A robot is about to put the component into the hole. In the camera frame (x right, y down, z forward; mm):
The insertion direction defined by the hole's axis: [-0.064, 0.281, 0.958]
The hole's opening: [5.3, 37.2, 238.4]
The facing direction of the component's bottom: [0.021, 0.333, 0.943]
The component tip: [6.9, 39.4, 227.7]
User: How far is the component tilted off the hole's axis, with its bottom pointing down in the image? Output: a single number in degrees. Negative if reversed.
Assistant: +3

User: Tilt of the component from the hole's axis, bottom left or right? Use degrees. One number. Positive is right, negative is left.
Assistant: +5

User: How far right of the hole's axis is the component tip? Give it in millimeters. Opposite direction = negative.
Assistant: +0.9

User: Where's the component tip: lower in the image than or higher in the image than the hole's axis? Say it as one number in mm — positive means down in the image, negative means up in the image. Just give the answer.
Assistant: +5.1
